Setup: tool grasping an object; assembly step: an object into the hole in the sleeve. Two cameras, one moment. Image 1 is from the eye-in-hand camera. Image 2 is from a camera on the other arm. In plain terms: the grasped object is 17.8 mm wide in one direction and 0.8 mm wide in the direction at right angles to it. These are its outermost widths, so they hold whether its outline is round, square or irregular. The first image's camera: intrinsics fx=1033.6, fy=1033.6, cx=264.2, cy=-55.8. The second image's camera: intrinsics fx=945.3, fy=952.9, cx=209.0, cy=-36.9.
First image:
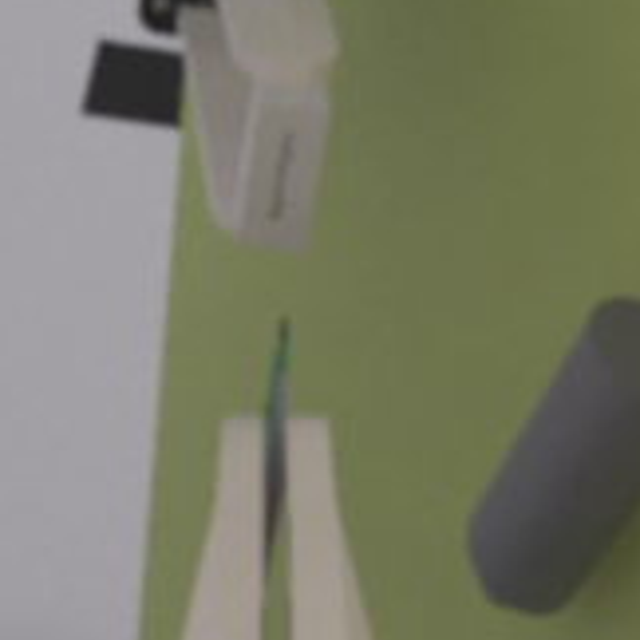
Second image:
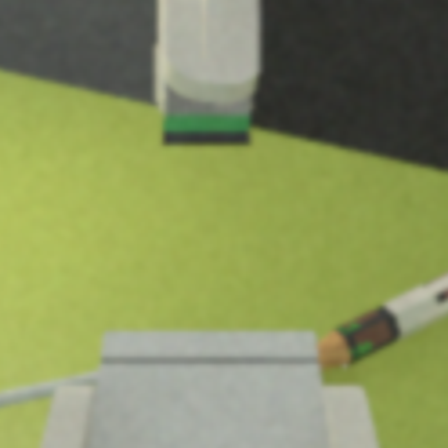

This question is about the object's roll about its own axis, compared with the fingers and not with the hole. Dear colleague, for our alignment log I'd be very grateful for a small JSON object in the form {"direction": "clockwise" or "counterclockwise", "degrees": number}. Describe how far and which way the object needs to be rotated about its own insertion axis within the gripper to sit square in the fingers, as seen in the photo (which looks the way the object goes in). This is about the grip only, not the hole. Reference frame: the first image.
{"direction": "counterclockwise", "degrees": 9}

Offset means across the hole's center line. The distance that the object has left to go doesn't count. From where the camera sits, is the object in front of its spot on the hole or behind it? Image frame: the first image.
in front

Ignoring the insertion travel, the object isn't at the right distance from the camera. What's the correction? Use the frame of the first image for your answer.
Move it farther from the camera.

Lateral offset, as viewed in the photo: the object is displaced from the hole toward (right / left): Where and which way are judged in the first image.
Left

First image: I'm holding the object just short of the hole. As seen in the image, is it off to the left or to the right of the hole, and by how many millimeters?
To the left, 1.7 mm

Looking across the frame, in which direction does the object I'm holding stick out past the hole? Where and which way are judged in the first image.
To the left.
